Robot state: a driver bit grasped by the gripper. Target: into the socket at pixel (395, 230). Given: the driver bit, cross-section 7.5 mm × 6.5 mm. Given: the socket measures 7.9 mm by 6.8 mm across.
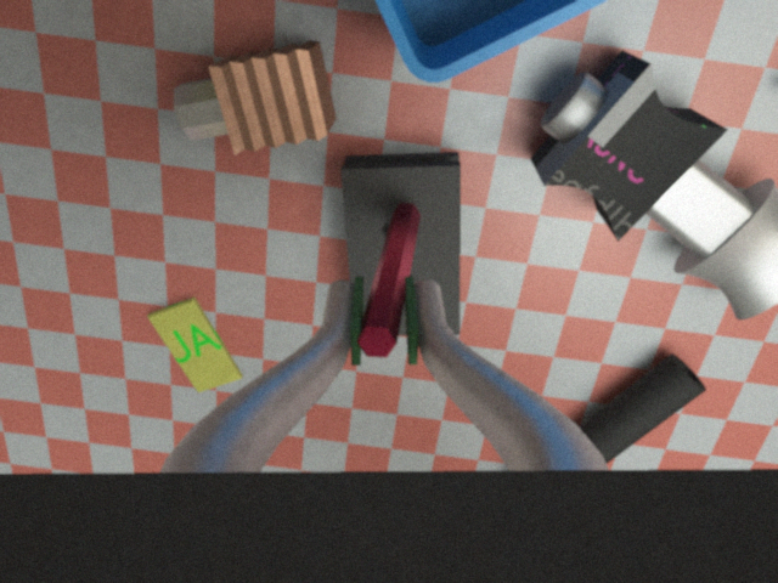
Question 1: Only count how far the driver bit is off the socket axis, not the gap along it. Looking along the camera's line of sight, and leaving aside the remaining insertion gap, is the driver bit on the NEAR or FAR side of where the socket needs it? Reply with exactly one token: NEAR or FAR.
NEAR

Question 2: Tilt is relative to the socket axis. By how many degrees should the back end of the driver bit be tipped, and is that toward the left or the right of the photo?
3°, toward the right.

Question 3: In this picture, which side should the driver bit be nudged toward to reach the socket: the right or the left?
It should be nudged toward the left.

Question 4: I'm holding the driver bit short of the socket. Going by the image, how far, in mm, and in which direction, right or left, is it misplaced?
2.6 mm, right
